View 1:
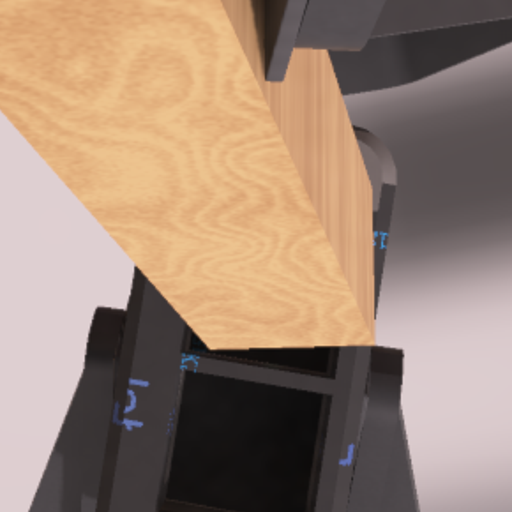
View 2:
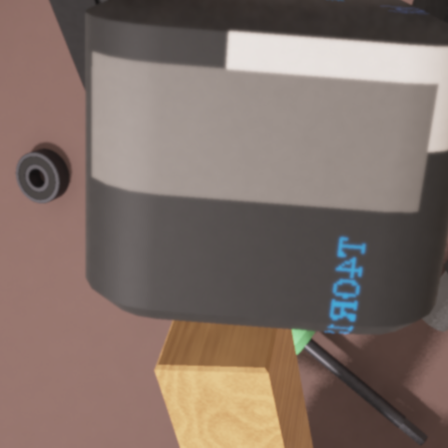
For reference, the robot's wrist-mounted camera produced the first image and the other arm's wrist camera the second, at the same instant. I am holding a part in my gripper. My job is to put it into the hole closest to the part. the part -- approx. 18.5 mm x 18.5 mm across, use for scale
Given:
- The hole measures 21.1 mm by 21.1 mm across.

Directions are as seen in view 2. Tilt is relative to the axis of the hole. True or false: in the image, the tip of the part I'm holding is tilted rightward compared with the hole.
False

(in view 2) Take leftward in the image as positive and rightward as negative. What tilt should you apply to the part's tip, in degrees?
-13°

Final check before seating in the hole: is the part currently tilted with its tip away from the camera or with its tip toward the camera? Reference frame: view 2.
It is tilted with its tip 14° toward the camera.

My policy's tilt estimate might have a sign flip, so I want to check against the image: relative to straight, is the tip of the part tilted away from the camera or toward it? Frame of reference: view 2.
The tip is tilted toward the camera.

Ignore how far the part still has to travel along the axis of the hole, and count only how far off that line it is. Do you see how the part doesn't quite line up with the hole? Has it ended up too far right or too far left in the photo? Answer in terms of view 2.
It's ended up too far left.

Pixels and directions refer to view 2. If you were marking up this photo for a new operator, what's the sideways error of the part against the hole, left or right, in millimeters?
Left, 2.2 mm

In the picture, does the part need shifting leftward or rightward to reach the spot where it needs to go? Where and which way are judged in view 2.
It needs shifting rightward.

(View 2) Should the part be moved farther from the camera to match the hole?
No

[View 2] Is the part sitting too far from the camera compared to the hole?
Yes
